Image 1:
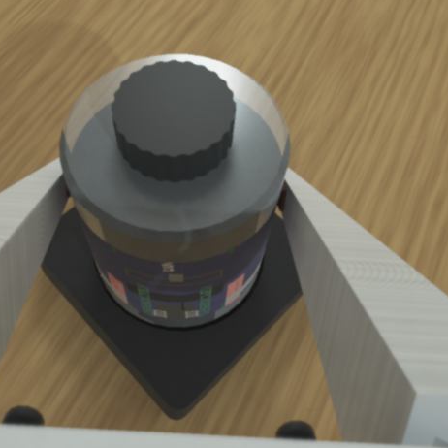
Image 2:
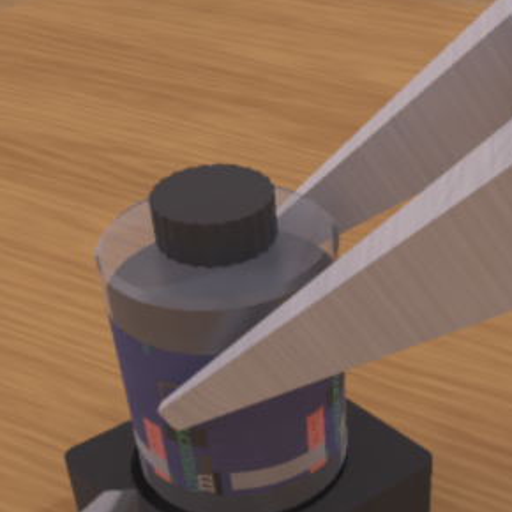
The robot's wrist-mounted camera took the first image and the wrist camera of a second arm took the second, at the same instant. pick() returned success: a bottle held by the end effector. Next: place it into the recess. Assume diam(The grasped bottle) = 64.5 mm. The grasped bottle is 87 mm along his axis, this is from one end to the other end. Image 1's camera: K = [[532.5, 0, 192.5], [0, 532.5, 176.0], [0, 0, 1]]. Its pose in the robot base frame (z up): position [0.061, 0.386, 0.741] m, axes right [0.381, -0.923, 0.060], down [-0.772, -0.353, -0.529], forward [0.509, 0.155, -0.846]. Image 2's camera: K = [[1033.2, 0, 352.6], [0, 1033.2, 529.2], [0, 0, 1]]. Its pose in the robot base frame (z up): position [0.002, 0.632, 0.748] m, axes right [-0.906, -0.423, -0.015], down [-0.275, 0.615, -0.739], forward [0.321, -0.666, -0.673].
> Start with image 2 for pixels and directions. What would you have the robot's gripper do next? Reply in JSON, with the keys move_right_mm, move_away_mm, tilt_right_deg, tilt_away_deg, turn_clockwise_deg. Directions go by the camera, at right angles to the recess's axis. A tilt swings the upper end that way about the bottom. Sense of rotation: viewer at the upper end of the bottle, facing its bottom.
{"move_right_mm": -1.7, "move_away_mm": 0.5, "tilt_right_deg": 1, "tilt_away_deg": 3, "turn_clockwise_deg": 0}
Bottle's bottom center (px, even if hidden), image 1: (179, 247)
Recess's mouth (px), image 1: (179, 245)
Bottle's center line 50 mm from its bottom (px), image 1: (176, 181)
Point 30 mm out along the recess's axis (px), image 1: (182, 209)
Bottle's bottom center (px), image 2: (244, 450)
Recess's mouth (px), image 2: (239, 455)
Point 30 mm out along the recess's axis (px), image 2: (230, 375)
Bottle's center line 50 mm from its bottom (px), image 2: (227, 316)
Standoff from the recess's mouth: 1.8 mm
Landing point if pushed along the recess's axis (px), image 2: (245, 455)
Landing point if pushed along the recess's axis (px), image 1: (179, 249)
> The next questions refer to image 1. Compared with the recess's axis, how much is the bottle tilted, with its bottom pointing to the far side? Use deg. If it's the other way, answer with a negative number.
-0.1
